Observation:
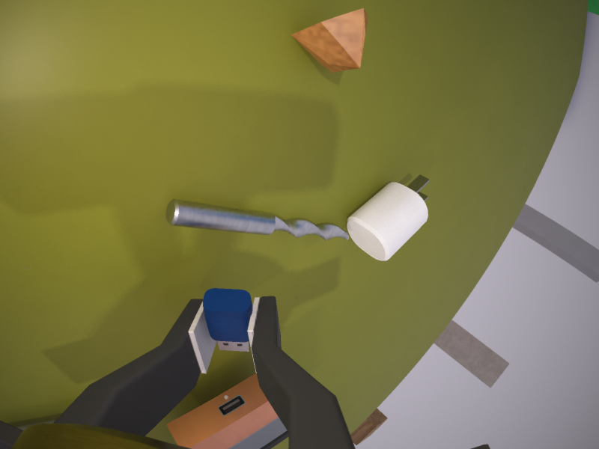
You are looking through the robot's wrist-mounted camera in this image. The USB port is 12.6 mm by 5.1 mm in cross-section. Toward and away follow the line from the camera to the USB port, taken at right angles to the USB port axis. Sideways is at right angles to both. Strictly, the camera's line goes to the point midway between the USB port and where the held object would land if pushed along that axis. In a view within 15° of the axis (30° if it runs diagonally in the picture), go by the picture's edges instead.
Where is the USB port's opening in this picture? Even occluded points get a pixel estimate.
(231, 405)
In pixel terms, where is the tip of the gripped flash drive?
(234, 346)
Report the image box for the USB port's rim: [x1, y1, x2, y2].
[218, 395, 245, 415]
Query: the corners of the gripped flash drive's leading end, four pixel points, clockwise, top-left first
(220, 340), (249, 341), (249, 351), (218, 350)
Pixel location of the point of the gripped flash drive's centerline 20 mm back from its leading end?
(229, 319)
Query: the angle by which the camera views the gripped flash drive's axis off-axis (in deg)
28 degrees
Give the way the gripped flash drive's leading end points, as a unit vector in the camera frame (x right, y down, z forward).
[-0.08, 0.75, 0.65]
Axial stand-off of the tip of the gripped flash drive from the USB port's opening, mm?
45.5 mm
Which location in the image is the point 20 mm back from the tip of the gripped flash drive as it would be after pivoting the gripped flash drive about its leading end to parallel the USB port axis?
(226, 317)
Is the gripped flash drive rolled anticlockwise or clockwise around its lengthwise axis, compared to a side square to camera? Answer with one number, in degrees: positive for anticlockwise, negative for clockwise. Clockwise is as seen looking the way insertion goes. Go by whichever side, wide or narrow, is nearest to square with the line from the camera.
-13
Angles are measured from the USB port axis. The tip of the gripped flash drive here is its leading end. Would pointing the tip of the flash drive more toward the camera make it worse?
No
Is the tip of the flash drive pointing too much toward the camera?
No
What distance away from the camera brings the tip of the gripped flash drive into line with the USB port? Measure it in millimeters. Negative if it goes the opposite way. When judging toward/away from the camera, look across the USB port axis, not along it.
-5.3
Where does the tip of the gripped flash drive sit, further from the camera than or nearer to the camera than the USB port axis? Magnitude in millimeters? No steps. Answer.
further, 5.3 mm
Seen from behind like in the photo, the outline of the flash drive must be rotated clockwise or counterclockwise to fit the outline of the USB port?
counterclockwise
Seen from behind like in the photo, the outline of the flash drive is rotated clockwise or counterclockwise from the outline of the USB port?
clockwise
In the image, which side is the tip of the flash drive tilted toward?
Left
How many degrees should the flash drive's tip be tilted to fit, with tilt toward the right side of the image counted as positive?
3°
